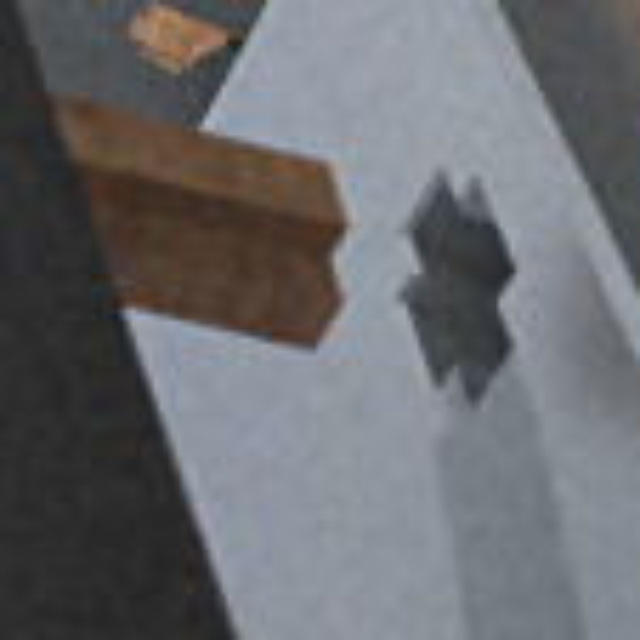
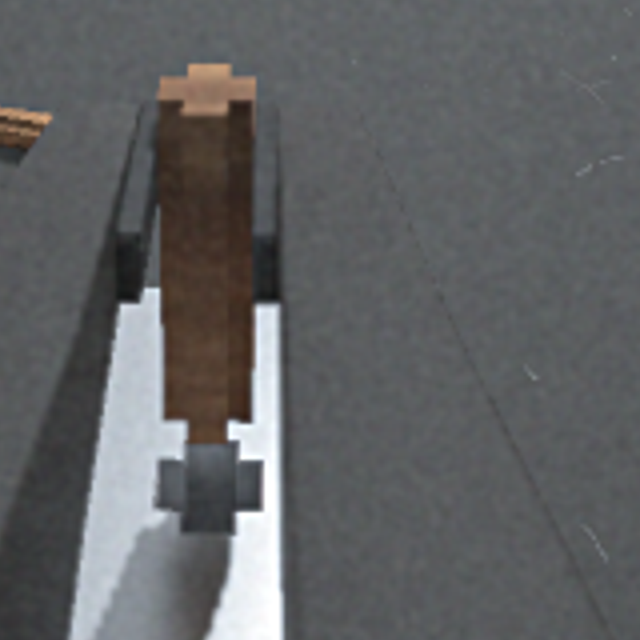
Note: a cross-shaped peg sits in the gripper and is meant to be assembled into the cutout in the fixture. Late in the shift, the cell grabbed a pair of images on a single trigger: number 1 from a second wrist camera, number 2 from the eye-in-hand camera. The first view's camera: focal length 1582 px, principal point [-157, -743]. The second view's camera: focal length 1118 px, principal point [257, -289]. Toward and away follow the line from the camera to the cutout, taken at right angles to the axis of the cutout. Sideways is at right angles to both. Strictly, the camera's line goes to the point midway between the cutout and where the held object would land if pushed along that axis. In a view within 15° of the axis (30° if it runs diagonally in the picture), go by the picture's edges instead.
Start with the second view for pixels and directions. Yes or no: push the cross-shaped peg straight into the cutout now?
Yes. It's lined up and straight, so slide it straight in.
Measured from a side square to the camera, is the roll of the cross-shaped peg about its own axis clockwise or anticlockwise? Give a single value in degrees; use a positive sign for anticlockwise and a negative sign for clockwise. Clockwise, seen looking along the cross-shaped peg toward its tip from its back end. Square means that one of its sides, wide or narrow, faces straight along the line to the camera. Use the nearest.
-3
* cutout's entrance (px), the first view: [452, 286]
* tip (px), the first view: [306, 249]
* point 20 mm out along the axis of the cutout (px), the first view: [91, 196]
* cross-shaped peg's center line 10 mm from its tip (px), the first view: [123, 204]
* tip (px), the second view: [209, 406]
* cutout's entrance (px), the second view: [209, 484]
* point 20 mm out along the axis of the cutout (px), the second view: [208, 289]
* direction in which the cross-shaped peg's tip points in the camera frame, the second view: [0.00, 0.98, 0.19]
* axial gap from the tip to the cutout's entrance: 8.3 mm
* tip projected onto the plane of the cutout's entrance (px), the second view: [209, 485]
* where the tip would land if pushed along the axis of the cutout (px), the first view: [453, 286]
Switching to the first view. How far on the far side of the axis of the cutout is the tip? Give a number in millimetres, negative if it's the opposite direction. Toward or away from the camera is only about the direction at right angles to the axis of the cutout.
-0.1
